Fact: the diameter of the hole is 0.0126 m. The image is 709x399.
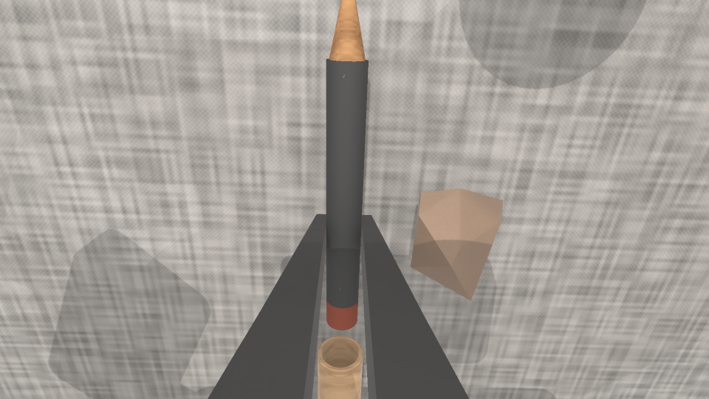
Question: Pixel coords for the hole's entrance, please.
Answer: [340, 352]

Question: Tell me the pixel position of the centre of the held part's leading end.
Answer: [341, 321]

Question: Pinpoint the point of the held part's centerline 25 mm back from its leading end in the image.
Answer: [343, 255]

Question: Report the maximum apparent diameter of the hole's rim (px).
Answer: 37

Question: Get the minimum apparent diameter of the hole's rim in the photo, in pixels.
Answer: 29

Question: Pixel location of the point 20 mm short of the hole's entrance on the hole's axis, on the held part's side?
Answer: [341, 304]

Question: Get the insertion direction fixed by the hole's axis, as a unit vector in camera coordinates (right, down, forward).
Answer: [-0.03, 0.91, 0.42]

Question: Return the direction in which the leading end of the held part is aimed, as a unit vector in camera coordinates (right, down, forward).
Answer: [-0.03, 0.91, 0.42]

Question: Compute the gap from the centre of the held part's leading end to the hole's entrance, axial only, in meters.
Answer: 0.0122

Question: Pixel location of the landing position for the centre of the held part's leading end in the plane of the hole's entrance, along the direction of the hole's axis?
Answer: [341, 349]

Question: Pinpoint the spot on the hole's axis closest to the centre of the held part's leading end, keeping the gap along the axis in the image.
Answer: [340, 323]

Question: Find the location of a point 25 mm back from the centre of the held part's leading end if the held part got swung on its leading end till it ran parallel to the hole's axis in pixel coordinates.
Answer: [343, 255]

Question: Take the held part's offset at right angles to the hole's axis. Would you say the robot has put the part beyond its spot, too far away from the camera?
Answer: Yes
